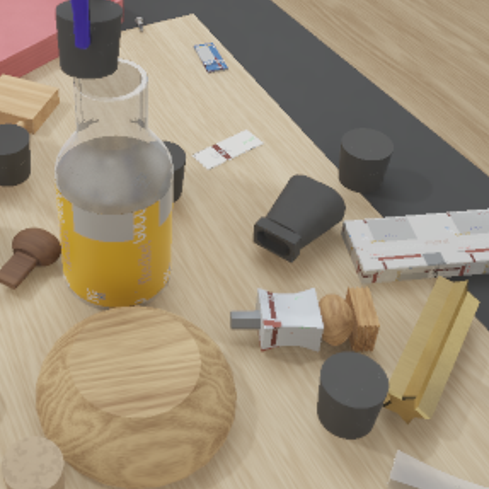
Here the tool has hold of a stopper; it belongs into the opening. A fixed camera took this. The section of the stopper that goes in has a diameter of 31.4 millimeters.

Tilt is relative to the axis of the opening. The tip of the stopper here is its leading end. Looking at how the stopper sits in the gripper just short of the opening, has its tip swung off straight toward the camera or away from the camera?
Its tip has swung 9.3° toward the camera.

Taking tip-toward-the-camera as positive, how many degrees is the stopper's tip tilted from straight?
9.3 degrees

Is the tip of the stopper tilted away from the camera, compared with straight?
No

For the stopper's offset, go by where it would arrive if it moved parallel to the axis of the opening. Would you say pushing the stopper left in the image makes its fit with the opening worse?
Yes
